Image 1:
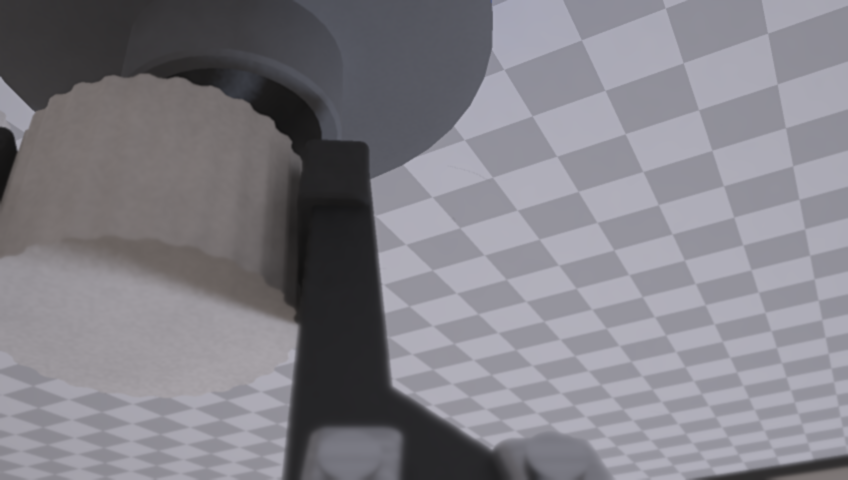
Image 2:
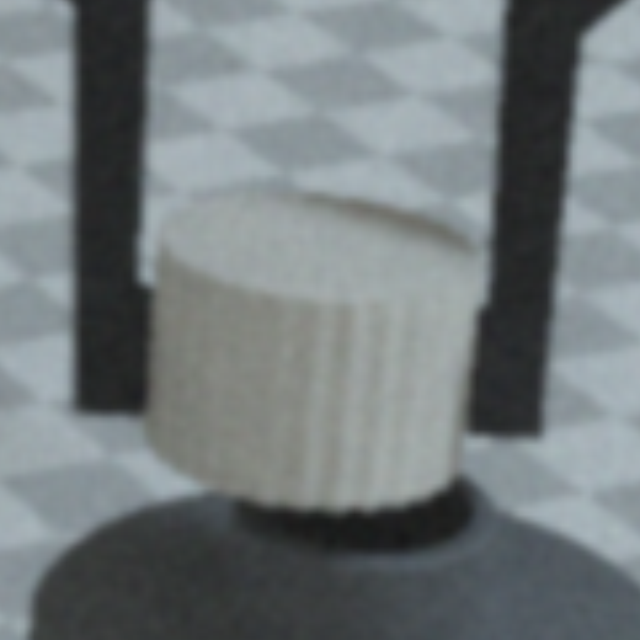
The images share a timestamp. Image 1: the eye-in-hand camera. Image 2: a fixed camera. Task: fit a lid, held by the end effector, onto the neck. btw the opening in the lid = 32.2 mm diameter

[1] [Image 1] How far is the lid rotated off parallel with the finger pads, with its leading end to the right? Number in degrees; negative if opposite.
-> -2

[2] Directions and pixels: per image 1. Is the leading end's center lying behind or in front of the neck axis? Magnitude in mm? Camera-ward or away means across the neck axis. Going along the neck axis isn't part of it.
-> Behind, 2.9 mm

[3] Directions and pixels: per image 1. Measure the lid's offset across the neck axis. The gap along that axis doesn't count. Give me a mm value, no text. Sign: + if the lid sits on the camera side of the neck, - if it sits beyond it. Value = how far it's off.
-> -2.9

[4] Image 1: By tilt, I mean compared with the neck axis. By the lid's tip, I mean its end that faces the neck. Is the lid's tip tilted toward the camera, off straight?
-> No.

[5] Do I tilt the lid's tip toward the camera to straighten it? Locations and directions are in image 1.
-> Yes.
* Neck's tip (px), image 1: x=230, y=132
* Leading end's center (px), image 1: x=169, y=177
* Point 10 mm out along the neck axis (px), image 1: x=223, y=190
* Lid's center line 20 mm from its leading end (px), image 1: x=148, y=301
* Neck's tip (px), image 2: x=365, y=503
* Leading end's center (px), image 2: x=302, y=447
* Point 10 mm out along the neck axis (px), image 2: x=371, y=424
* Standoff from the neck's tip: 7.1 mm
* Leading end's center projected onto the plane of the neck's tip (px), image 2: x=298, y=503
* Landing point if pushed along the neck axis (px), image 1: x=175, y=136
